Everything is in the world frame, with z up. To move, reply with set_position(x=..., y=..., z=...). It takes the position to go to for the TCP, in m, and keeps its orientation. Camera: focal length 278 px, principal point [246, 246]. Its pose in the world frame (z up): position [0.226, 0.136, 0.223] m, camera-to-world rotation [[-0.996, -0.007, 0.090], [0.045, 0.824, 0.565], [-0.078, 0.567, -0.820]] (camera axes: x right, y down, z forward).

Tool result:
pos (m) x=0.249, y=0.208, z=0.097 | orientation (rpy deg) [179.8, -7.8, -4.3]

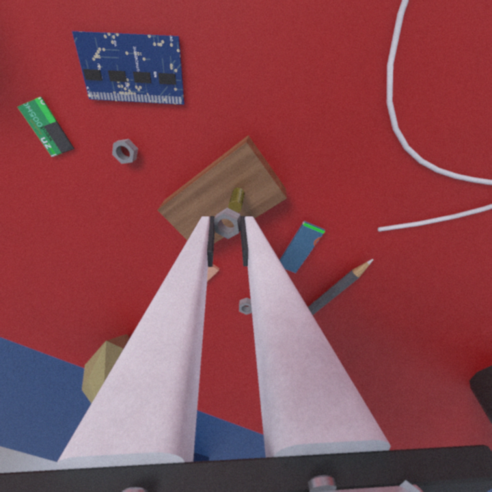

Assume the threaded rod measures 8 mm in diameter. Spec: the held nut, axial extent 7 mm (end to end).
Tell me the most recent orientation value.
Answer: [179.8, -7.8, -4.3]

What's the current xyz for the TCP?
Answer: x=0.249, y=0.208, z=0.097

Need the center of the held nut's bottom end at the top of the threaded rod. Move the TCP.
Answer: set_position(x=0.248, y=0.207, z=0.084)

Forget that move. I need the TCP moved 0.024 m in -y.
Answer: set_position(x=0.249, y=0.184, z=0.097)
